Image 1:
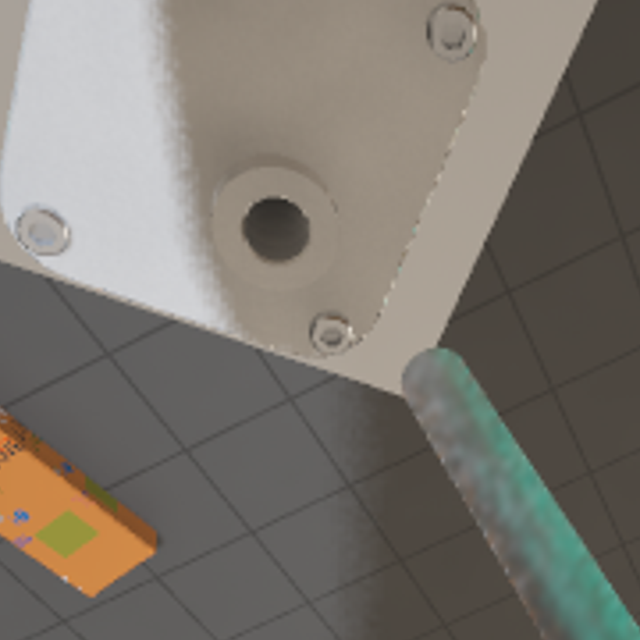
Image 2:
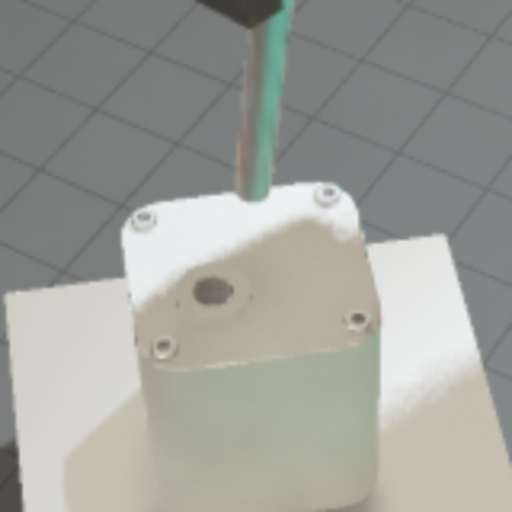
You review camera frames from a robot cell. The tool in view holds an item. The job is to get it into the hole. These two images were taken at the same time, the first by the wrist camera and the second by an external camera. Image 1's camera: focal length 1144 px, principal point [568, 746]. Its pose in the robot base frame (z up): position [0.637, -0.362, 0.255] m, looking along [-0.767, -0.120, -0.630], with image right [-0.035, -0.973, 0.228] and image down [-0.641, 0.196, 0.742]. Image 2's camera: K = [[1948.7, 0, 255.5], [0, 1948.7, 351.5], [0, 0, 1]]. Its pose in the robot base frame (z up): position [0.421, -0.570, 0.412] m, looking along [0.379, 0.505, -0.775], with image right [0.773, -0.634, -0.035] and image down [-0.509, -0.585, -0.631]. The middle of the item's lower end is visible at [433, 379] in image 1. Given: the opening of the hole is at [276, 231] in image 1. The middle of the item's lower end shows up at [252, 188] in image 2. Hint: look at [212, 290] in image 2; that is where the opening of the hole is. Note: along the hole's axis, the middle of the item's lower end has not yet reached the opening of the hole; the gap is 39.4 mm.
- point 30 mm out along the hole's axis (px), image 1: [295, 361]
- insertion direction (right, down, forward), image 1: [-0.23, -0.74, 0.63]
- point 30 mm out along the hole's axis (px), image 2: [204, 187]
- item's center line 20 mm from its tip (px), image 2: [259, 120]
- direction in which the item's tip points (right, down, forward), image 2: [-0.07, 0.52, 0.85]
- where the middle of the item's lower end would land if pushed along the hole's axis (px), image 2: [259, 325]
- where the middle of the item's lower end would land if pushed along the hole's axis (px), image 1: [384, 205]
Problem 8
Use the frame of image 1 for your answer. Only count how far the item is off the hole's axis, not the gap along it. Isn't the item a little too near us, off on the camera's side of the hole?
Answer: Yes
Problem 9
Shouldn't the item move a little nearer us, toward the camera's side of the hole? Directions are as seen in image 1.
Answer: No
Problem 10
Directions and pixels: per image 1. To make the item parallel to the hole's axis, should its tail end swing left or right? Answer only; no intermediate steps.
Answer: left
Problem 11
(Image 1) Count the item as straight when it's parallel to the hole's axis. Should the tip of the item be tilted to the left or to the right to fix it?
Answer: The tip should be tilted to the right.
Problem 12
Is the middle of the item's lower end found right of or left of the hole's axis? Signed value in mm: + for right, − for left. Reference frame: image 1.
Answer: 13.4
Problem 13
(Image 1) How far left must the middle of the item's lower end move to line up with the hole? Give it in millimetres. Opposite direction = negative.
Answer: 13.4
